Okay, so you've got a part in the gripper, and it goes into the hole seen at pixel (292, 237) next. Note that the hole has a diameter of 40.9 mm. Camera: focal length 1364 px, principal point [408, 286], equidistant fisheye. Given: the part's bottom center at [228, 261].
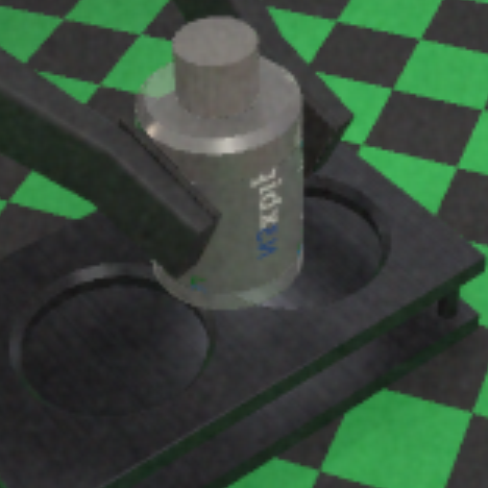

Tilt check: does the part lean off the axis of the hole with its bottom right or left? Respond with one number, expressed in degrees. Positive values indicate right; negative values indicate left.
0
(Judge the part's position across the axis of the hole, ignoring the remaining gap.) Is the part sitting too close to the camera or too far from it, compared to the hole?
Too close
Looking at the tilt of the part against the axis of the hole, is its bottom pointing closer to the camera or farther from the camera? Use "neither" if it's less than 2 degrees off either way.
neither
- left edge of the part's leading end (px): [162, 264]
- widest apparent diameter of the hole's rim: 179 px
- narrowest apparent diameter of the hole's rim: 123 px
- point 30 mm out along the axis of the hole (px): [291, 135]
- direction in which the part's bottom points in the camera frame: [-0.05, 0.70, 0.71]
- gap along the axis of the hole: 10 mm
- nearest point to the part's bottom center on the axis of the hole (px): [292, 204]
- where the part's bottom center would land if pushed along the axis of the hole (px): [230, 295]
